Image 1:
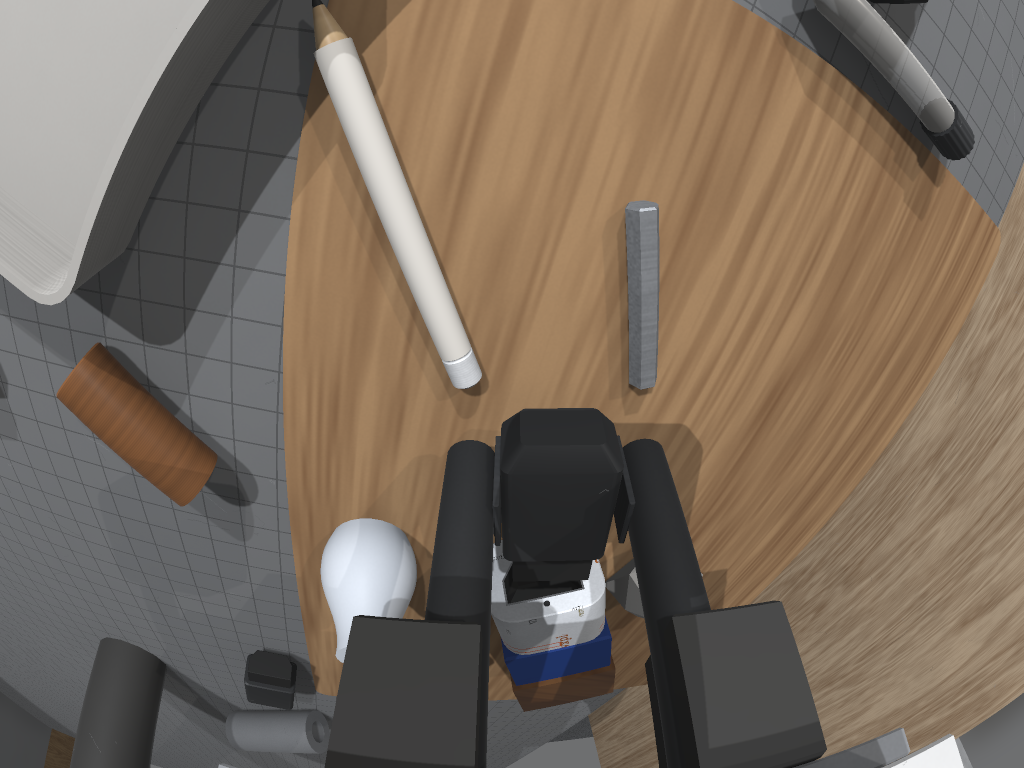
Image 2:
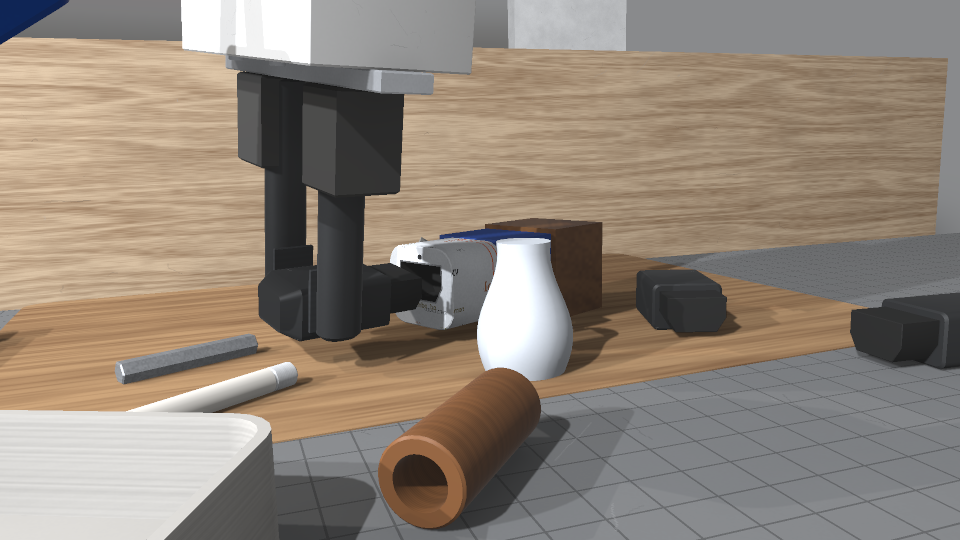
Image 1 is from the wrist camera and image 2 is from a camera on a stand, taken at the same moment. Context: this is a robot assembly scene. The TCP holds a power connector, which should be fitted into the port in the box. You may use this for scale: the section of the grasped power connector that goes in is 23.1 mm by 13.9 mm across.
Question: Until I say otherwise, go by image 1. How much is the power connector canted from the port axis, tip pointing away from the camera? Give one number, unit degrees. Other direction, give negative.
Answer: 0
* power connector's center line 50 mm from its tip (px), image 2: [287, 304]
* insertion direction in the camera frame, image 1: [0.14, 0.79, 0.59]
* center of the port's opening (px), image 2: [420, 281]
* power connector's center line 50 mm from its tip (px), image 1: [560, 448]
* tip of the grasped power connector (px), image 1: [549, 562]
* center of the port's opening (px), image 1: [541, 577]
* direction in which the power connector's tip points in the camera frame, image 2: [0.79, -0.11, 0.61]
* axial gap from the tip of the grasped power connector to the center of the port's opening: 5 mm
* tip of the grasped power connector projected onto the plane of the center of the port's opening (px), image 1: [551, 570]
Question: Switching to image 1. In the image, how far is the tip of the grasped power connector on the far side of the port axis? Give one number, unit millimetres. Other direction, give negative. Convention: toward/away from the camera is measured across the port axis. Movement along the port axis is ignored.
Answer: 2
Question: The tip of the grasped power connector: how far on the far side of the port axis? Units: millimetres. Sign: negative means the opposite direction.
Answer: 2
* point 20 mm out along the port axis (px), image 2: [381, 289]
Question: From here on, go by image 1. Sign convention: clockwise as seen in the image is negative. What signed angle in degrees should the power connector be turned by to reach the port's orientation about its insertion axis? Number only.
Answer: 9
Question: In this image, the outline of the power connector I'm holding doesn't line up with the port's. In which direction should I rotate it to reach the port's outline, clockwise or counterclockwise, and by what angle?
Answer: Counterclockwise, 9°.
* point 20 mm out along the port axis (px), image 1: [534, 543]
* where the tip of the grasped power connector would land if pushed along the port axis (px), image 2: [415, 284]
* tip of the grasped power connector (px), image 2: [405, 286]
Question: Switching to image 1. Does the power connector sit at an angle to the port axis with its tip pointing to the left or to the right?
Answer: left
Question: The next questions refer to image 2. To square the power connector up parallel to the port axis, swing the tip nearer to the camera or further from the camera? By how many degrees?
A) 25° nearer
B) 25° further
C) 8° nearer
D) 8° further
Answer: D
